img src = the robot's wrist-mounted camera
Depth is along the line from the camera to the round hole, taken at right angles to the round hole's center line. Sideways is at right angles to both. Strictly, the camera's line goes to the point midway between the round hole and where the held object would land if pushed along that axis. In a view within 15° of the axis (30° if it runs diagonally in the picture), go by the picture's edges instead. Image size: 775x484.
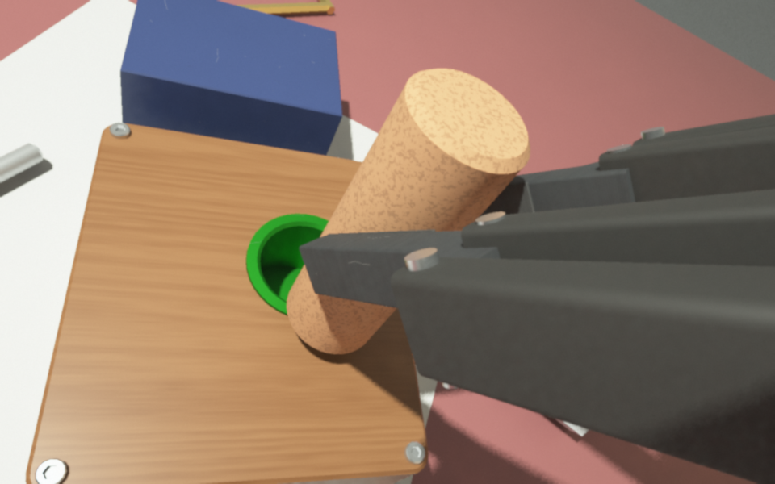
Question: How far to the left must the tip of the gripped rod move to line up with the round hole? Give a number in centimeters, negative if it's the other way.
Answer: 1.4
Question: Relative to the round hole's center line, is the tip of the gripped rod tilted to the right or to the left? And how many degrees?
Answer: Left, 2 degrees
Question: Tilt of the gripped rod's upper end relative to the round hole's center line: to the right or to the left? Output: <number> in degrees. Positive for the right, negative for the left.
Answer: 2
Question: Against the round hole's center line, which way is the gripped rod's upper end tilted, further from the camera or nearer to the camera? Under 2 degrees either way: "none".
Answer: Further
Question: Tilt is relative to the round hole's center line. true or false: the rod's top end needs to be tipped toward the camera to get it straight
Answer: true
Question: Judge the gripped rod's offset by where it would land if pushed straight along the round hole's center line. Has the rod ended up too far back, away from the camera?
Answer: No
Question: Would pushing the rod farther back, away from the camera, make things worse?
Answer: No
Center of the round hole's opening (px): (308,263)
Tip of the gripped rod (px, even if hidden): (329,313)
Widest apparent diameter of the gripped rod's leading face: 79 px
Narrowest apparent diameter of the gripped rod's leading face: 66 px
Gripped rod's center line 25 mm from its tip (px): (359,272)
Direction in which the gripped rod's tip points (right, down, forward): [-0.41, 0.56, 0.72]
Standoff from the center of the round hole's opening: 0.4 cm
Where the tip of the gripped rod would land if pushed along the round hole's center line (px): (326,319)
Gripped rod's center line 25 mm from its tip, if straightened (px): (354,276)
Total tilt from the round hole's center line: 5 degrees
